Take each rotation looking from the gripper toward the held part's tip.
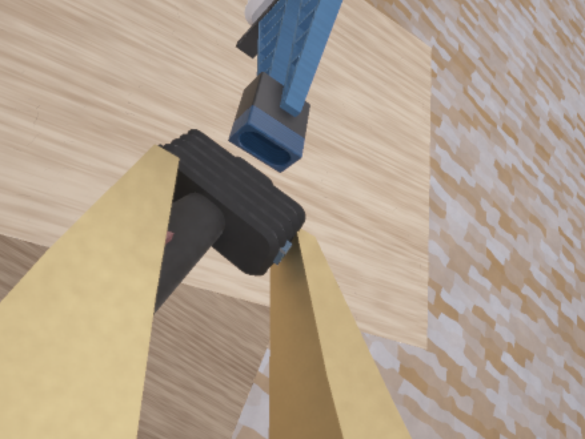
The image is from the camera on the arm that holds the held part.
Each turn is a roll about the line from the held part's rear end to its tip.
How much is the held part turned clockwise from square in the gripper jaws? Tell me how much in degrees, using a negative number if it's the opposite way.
-19
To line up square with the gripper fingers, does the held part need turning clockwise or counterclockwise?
Clockwise
